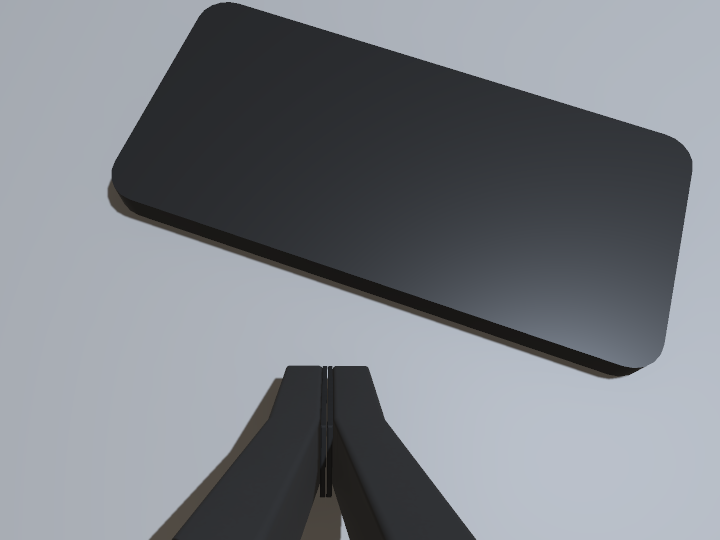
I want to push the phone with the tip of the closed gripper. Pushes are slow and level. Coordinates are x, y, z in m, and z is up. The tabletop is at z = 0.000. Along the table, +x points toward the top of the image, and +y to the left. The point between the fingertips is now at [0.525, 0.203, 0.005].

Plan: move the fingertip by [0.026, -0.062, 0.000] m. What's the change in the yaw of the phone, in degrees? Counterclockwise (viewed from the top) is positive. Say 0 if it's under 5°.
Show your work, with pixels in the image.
The push goes from [327, 396] to [551, 305].
In the image, it goes mostly right.
The center of mass is at [408, 174].
The push's line passes below the center of mass.
Pushing right, below the center of mass, turns it counterclockwise.
Answer: 12
